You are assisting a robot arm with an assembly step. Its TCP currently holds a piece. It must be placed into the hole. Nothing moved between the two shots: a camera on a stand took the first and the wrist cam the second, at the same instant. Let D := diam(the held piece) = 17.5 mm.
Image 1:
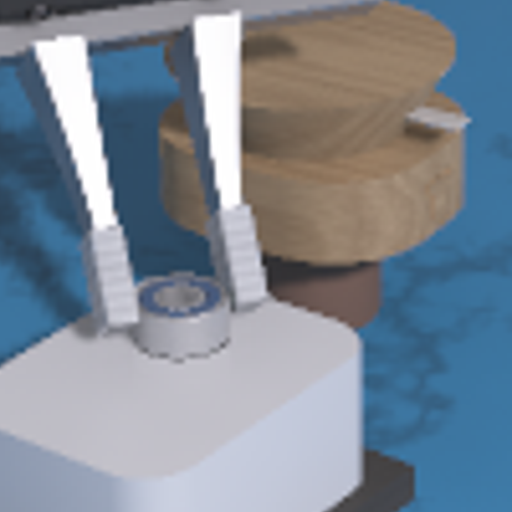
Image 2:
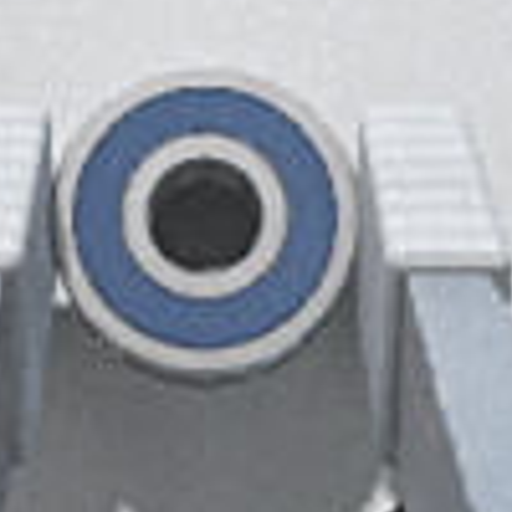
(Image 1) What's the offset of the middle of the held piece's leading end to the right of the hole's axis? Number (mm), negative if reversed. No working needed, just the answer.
0.0
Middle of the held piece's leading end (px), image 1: [181, 333]
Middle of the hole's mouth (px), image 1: [181, 335]
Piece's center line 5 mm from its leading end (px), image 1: [180, 309]
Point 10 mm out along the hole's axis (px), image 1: [179, 286]
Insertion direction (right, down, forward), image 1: [0.05, 0.89, 0.46]
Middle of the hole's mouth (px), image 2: [204, 235]
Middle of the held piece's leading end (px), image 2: [204, 234]
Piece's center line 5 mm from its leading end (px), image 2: [204, 222]
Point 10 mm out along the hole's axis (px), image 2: [204, 208]
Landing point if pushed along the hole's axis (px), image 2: [204, 235]
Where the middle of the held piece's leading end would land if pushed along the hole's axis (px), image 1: [181, 335]
